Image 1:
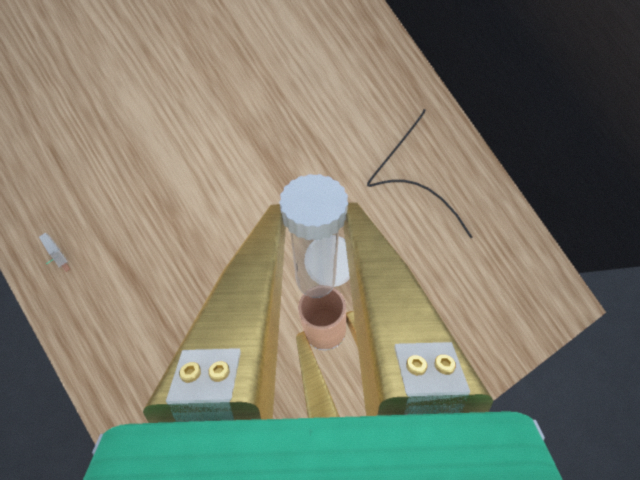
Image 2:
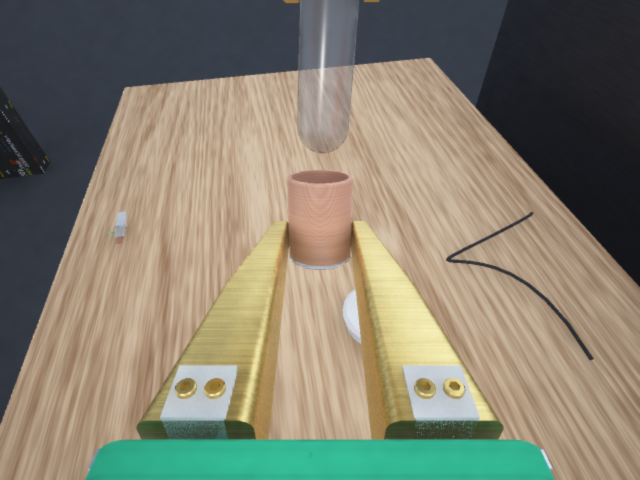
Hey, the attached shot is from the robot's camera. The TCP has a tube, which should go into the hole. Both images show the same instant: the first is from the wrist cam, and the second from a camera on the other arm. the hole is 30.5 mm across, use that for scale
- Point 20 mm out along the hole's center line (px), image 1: (320, 294)
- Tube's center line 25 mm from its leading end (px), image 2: (324, 103)
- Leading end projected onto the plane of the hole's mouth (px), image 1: (317, 293)
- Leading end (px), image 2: (321, 152)
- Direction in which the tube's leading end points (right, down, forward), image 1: [0.00, 0.57, 0.82]
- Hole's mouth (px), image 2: (319, 176)
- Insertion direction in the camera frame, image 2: [0.00, 0.93, 0.38]
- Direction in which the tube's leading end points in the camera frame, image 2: [-0.05, 0.92, 0.39]
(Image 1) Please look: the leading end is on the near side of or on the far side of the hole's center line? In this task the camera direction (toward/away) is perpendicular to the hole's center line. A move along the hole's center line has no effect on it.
Far side
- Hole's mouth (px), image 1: (321, 306)
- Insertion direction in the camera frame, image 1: [0.06, 0.56, 0.83]
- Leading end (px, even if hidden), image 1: (316, 287)
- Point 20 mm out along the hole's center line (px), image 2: (319, 137)
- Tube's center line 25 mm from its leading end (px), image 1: (315, 269)
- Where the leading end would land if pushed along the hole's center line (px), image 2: (321, 172)
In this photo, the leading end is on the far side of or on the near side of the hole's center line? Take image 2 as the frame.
Far side
